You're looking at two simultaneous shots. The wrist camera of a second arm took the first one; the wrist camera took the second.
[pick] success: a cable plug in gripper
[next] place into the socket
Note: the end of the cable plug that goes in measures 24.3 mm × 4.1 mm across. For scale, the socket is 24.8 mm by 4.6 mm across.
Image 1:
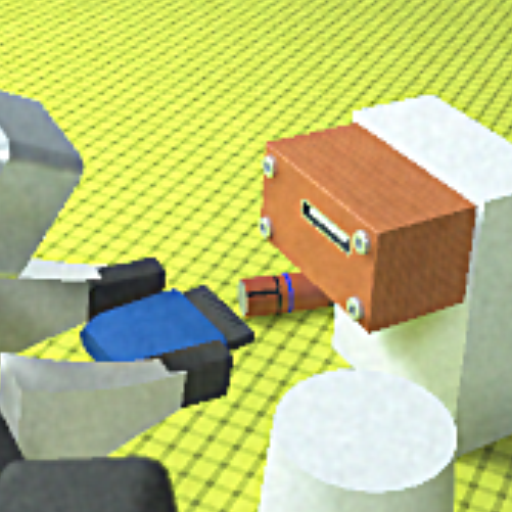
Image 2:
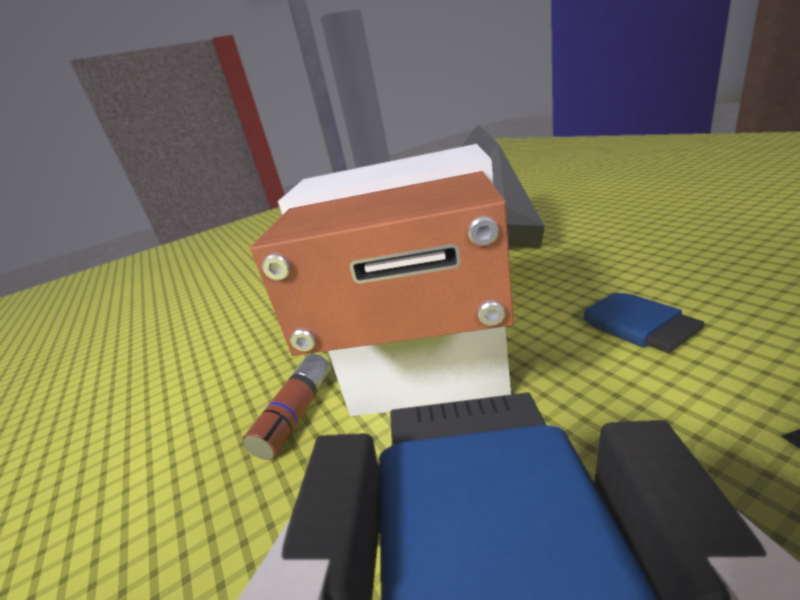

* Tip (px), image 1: x=228, y=312
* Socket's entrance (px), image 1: x=325, y=226
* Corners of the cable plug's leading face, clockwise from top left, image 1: x=205, y=283, x=255, y=331, x=254, y=344, x=204, y=295
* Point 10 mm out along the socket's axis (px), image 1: x=296, y=234
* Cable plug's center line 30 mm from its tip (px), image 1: x=132, y=349
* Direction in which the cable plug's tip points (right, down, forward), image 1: [0.78, -0.18, 0.59]
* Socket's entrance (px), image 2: x=404, y=264
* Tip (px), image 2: x=460, y=408
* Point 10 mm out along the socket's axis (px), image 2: x=403, y=282
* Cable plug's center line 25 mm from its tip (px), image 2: x=500, y=555
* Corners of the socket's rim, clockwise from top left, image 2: x=352, y=264, x=455, y=246, x=457, y=264, x=356, y=281
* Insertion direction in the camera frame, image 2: [0.06, -0.48, 0.88]
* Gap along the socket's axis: 35.8 mm
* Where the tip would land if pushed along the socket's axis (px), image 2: x=446, y=307
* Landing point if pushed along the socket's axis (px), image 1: x=337, y=280

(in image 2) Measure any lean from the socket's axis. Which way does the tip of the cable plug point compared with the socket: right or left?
Left

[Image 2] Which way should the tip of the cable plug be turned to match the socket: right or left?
Right

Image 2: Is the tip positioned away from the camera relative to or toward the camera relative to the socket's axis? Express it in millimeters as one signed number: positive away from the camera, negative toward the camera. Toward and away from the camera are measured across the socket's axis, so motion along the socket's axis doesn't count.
12.4

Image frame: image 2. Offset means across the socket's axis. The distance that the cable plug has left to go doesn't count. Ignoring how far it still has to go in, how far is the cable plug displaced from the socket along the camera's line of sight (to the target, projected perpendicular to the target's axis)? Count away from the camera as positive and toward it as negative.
+12.4 mm

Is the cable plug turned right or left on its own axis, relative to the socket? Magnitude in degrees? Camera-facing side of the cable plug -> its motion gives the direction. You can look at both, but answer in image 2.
Right, 4°

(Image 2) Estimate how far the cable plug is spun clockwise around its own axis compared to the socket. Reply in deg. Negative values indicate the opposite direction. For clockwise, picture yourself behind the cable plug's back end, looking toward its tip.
4

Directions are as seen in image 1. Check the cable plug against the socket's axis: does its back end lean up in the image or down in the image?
Down
